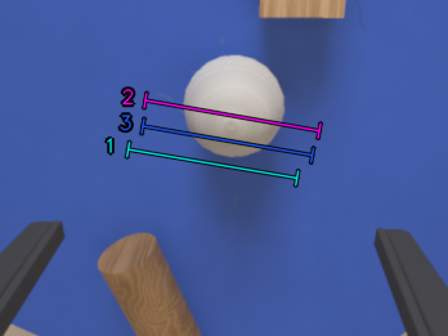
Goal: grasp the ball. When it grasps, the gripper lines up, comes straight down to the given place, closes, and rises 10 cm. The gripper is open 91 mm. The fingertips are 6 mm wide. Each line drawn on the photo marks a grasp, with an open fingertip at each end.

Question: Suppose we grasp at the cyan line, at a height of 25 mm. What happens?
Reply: The fingers miss it, and close on air.
